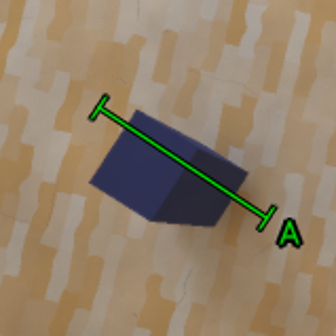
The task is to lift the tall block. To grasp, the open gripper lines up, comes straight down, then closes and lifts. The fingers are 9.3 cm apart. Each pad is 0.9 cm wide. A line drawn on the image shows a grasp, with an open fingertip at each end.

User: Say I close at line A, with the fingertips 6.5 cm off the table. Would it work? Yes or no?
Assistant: Yes
